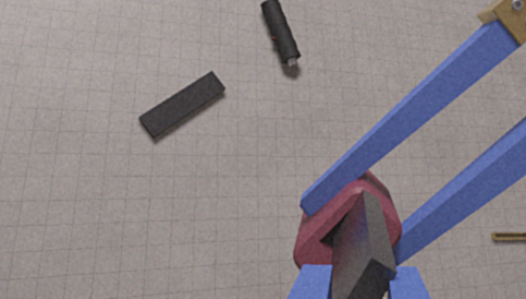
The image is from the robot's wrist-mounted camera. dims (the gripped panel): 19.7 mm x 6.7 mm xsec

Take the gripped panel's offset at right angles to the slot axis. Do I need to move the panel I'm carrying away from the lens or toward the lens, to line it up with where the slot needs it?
I need to move it away from the lens.
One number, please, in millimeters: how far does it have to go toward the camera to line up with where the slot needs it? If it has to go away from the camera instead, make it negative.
-2.8 mm
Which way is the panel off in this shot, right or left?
It's off to the right.
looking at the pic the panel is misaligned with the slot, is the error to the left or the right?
to the right
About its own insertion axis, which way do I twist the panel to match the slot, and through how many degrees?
Clockwise, through 14 degrees.
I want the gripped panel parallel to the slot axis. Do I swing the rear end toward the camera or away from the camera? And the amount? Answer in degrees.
1° away
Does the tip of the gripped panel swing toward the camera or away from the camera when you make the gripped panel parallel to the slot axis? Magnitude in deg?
1° toward
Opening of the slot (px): (347, 227)
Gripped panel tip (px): (356, 218)
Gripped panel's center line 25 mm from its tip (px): (357, 240)
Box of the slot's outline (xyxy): [318, 198, 375, 256]
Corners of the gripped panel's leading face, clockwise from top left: (362, 188), (379, 198), (349, 248), (333, 238)
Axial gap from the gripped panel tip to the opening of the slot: 0.3 mm
